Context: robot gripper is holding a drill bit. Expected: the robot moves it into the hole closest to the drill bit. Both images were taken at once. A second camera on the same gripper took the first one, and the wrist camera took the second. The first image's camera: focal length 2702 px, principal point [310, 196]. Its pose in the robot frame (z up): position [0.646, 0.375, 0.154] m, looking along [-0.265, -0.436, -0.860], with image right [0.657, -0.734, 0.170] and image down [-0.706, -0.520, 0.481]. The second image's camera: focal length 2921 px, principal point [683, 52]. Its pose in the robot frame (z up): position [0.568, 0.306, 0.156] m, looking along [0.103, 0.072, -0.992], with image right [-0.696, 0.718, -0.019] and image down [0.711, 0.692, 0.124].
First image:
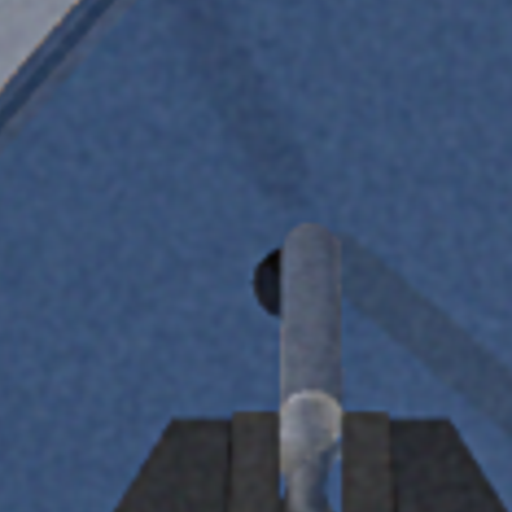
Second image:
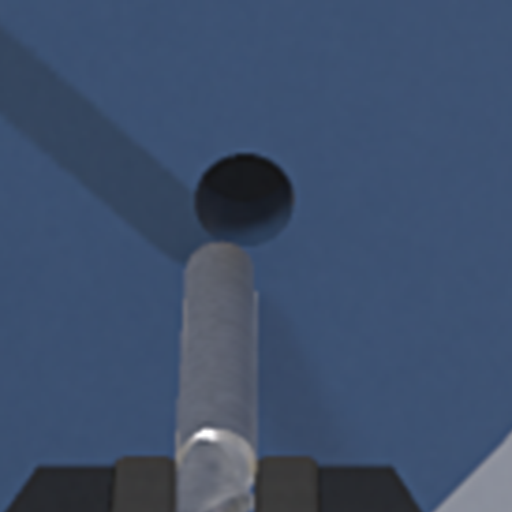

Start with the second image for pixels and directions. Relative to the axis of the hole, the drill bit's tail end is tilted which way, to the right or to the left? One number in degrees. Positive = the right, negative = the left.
0

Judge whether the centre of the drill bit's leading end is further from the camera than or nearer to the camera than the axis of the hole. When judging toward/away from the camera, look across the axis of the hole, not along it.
Further

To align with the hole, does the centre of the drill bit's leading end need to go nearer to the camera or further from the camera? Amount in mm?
Nearer, 3 mm
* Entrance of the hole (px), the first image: [292, 283]
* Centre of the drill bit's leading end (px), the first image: [311, 247]
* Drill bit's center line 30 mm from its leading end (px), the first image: [311, 493]
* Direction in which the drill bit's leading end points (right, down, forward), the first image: [0.00, -0.36, 0.93]
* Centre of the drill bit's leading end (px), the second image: [220, 272]
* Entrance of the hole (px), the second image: [244, 200]
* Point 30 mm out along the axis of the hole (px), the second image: [244, 465]
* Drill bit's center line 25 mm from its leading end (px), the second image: [215, 495]
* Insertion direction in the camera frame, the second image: [-0.14, -0.28, 0.95]
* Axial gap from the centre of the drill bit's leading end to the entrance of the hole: 2 mm
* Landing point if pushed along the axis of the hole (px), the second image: [220, 259]
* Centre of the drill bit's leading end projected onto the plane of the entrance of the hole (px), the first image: [311, 235]
